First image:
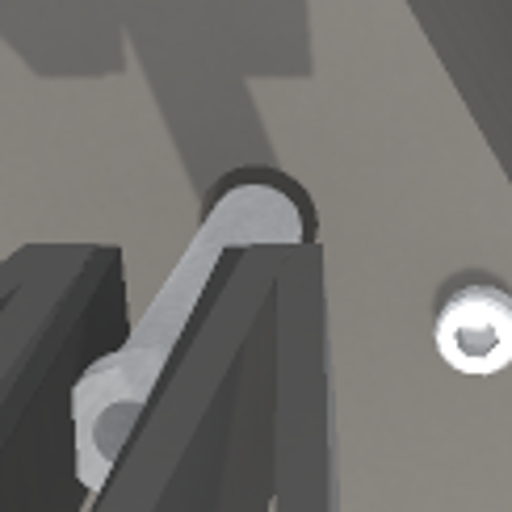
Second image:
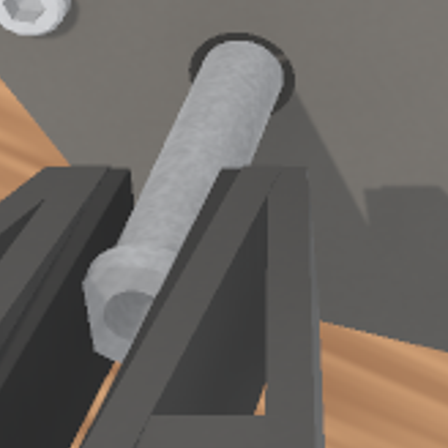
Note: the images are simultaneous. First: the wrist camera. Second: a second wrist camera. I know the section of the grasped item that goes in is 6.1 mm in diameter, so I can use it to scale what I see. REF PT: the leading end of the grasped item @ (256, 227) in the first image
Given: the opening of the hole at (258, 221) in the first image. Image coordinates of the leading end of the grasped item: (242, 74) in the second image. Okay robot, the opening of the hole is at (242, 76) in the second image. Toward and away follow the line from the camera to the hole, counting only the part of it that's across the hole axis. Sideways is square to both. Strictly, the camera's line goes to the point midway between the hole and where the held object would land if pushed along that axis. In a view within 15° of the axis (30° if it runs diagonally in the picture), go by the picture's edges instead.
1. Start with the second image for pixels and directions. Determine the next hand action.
It's lined up and straight, so push it straight in.

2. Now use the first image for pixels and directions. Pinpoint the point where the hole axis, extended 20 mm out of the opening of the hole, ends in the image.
(162, 379)

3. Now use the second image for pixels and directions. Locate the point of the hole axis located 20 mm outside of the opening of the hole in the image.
(160, 262)

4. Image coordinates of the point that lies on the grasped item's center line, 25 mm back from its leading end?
(137, 314)

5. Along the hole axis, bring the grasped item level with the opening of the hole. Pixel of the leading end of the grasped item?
(243, 72)

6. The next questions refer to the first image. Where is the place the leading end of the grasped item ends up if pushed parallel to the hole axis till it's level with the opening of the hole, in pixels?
(257, 226)

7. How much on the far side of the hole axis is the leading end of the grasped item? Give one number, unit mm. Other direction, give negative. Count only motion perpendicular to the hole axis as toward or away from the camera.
0.4

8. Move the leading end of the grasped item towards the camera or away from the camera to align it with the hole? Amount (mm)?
Towards, 0.4 mm
